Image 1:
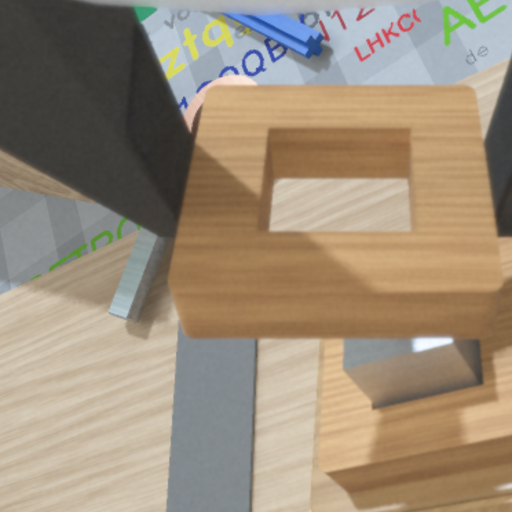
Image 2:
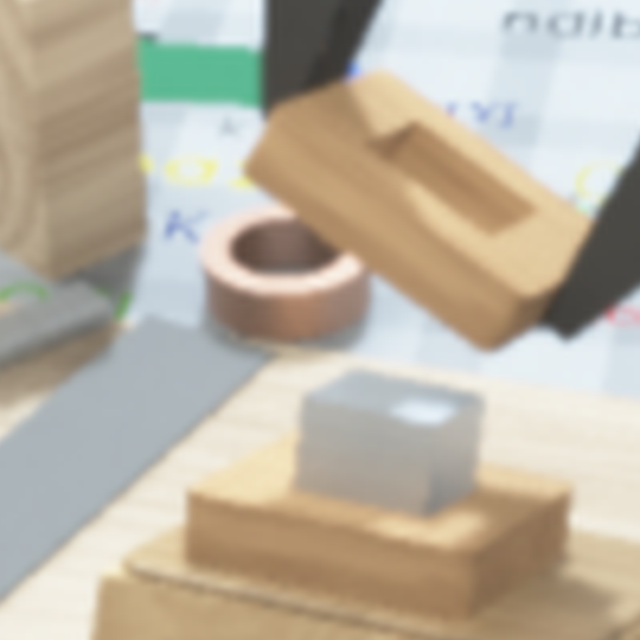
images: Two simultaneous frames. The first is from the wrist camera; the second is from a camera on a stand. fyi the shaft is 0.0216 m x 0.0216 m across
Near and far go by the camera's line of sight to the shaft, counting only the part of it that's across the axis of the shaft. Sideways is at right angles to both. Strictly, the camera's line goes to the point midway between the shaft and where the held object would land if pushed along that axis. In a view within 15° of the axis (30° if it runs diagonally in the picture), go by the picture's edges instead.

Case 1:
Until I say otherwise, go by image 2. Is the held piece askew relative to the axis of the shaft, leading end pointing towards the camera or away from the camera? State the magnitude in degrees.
away, 9 degrees
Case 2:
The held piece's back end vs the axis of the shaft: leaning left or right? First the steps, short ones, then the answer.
Leading end at (415, 237)
10 mm back along its center line: (449, 183)
If it were straight, that would be at (422, 172)
The difference has a component of 27.9 px right
At about 6.79 px/mm, that's 27.9 / 6.79 = 4.1 mm
Its back end leans asin(4.1 / 10) = 24° that way, so its leading end points left
Answer: right
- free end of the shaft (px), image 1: (395, 308)
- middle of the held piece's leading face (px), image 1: (340, 226)
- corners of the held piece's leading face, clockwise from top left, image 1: (216, 136), (467, 136), (494, 340), (180, 340)
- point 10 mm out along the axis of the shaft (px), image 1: (372, 277)
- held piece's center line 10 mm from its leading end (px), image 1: (338, 181)
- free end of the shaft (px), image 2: (394, 394)
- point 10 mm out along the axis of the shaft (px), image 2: (401, 330)
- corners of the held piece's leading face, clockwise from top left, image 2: (232, 171), (348, 124), (588, 300), (487, 359)
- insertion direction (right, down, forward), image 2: [-0.13, 0.94, 0.31]
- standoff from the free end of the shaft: 24.5 mm
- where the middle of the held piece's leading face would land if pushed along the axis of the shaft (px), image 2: (398, 396)
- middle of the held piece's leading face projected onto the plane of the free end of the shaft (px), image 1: (399, 309)
